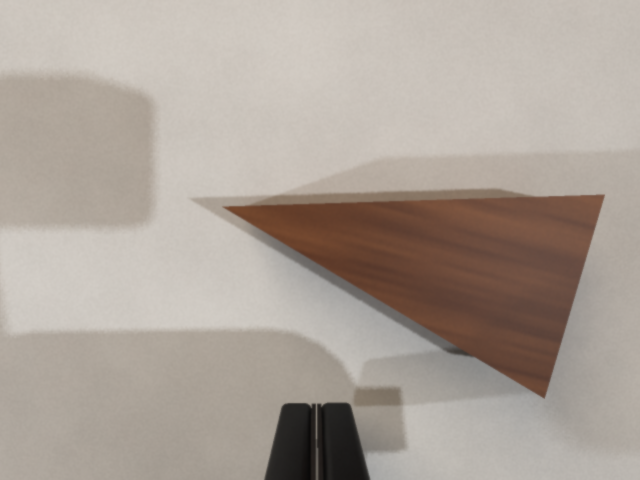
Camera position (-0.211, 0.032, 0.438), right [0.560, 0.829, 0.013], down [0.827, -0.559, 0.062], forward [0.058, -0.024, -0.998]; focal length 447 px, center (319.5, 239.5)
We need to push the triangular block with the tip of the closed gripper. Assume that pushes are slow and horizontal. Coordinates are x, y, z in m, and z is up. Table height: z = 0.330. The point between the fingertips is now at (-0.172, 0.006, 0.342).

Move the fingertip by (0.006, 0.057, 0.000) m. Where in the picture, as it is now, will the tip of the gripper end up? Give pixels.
(549, 301)

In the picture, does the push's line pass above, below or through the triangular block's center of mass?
Below it

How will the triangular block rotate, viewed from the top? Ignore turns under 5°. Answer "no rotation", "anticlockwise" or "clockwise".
anticlockwise
